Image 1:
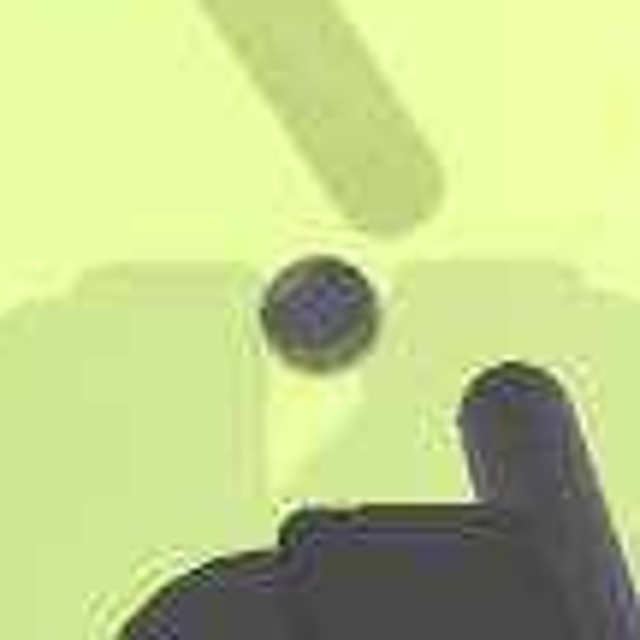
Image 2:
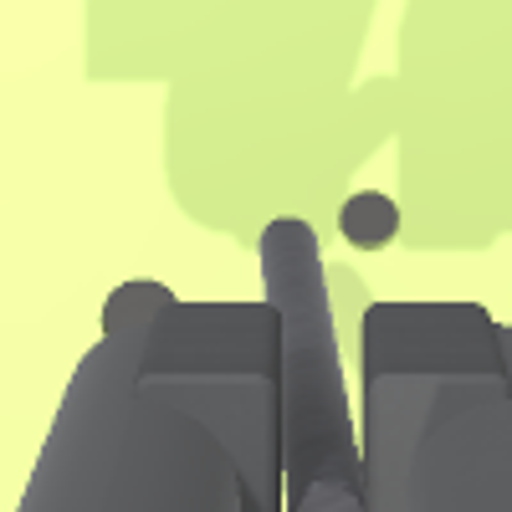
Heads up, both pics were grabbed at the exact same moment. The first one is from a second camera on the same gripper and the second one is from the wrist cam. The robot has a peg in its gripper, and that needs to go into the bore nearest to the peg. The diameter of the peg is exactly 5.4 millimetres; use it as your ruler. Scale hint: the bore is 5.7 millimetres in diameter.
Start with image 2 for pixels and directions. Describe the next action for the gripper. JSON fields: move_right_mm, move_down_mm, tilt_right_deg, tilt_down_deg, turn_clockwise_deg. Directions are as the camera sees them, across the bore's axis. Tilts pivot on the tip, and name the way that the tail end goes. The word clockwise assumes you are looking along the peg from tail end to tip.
{"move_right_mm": 7.7, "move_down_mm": 0.4, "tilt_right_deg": -4, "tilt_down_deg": -6, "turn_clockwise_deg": 0}
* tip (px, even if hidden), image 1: x=515, y=419
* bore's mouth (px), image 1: x=320, y=317
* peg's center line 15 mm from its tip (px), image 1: x=553, y=544
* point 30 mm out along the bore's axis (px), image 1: x=407, y=628
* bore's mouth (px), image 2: x=370, y=221
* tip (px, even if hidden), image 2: x=288, y=243
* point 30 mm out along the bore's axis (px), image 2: x=378, y=304
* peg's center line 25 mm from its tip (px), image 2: x=303, y=348
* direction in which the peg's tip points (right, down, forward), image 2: [-0.07, -0.10, 0.99]
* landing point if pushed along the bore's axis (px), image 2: x=289, y=217
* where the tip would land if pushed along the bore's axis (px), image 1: x=478, y=322
